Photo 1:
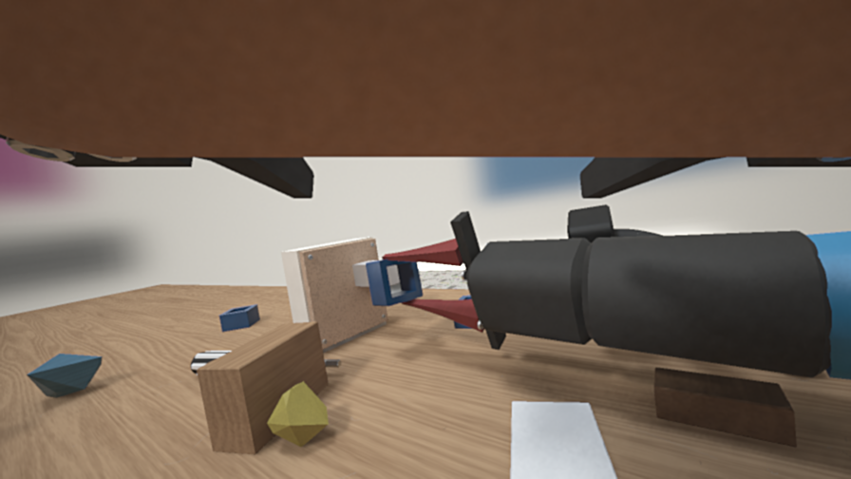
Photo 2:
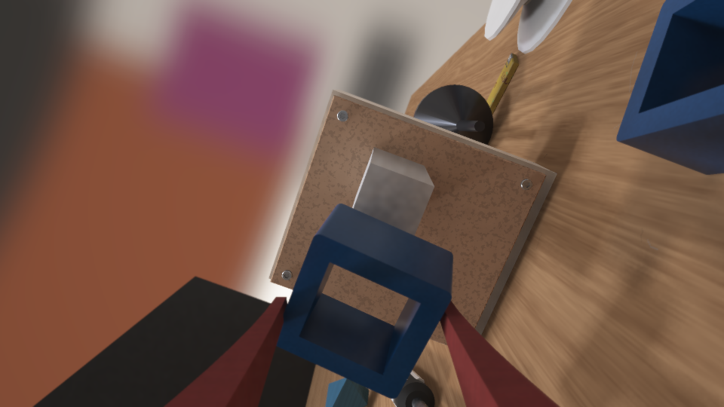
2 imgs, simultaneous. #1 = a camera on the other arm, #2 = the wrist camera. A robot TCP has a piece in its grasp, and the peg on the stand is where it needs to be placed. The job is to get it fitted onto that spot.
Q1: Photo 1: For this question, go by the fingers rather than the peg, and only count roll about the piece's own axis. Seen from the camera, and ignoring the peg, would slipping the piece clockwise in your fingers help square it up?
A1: No
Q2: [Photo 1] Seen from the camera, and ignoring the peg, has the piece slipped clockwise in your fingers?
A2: Yes
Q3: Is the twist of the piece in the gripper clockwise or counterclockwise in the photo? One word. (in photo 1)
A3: clockwise
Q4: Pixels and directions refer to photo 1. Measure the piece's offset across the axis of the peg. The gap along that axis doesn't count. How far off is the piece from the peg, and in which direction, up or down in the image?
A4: 5 mm down
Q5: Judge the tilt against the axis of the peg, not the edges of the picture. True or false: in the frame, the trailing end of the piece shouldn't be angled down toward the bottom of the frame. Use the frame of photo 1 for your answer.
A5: False
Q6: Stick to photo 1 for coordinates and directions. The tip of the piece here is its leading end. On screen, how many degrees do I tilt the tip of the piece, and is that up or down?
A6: 3°, up
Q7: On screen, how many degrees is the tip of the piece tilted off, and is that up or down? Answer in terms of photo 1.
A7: 3°, down
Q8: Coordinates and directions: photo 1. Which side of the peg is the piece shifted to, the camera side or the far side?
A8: The camera side, 16 mm.
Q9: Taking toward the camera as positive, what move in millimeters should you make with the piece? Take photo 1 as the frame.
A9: -16 mm
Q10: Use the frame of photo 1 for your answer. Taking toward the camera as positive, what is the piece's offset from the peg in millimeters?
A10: 16 mm
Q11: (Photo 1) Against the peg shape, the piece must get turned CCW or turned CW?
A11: CCW
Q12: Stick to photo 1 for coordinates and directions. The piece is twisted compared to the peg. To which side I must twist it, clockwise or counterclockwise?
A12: Counterclockwise
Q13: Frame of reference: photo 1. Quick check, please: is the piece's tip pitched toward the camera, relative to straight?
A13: No
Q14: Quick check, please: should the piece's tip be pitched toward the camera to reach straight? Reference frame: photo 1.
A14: Yes
